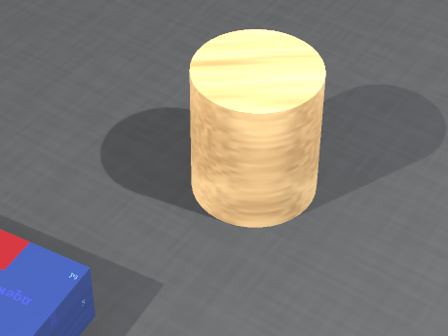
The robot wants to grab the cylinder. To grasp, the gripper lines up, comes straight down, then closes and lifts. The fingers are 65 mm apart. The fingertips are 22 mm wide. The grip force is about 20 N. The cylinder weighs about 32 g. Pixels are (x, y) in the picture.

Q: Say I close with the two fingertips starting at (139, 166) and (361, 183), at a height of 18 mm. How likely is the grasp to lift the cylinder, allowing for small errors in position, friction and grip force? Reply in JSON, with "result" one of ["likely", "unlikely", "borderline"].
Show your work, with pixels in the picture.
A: Way in: clear.
The fingers overlap it by 27 mm from their tips.
Width at the pads: 37 mm
Once gripped, the pads press on it about 15° from head-on.
Weight: about 32 g
Center of mass: (255, 127), 13 mm horizontally from the middle of where it's gripped
The pads can hold that.
Answer: {"result": "likely"}
